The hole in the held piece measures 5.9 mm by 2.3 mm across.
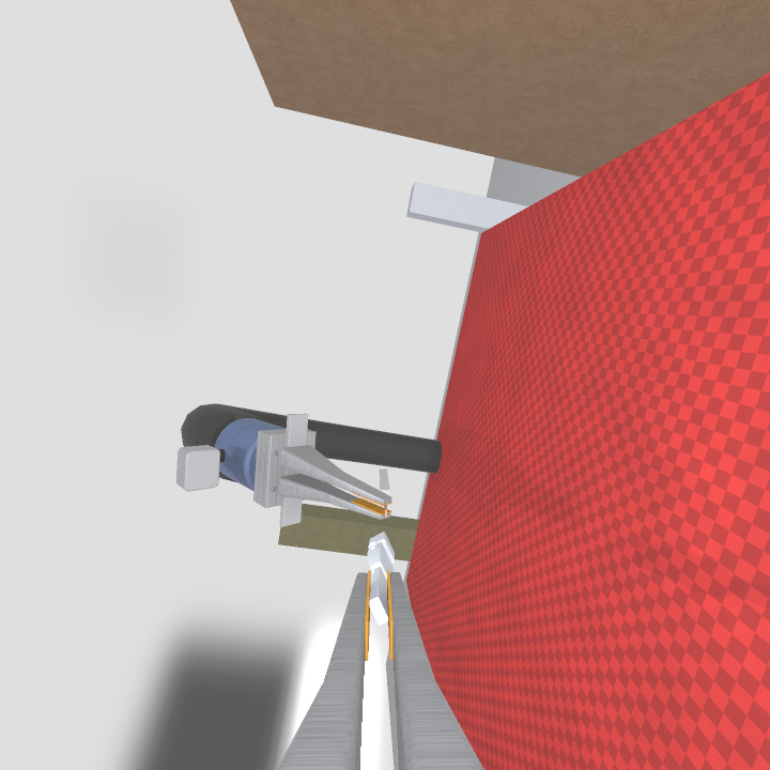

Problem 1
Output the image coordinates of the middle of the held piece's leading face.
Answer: (382, 545)
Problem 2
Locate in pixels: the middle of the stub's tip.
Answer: (386, 513)
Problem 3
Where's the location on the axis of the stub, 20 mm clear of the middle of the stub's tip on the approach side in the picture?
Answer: (386, 521)
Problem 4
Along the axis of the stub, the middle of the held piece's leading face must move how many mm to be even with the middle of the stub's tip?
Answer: Can't tell exactly from this far: probably 42 to 74 mm. A closer look would help.
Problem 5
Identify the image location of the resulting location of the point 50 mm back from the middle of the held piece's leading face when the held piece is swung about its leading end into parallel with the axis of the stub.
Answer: (383, 585)
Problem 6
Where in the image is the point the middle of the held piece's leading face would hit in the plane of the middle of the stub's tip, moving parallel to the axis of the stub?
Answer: (381, 514)
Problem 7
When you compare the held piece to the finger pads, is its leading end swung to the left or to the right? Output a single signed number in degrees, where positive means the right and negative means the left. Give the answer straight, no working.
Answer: 1
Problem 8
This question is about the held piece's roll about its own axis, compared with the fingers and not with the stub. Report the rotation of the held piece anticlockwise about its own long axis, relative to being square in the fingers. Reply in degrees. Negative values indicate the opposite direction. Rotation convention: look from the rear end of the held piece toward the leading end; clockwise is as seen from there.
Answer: 26
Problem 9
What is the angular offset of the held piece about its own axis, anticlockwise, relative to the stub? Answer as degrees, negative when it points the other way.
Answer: 26
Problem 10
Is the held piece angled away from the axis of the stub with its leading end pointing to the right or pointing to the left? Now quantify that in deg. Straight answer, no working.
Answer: Right, 1 deg
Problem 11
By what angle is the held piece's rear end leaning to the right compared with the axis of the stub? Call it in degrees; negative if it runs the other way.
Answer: -1
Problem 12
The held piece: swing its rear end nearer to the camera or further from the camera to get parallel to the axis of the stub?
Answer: Further
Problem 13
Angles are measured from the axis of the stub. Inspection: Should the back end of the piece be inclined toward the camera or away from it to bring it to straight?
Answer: The back end should be inclined 7° away from the camera.
